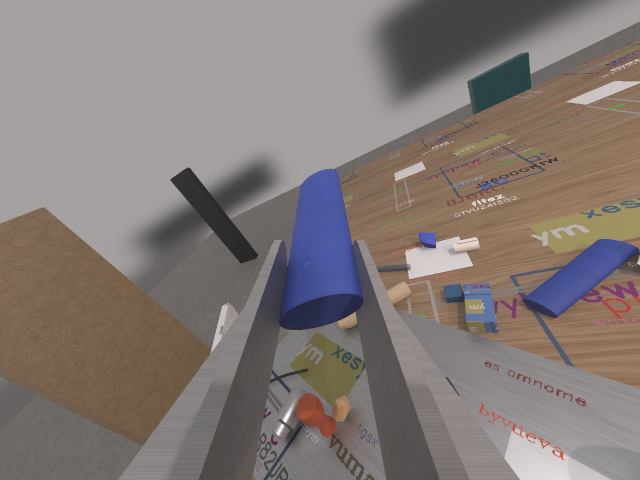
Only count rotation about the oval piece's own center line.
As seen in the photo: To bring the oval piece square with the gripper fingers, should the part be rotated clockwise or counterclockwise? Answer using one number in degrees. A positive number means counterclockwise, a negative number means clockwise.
-28
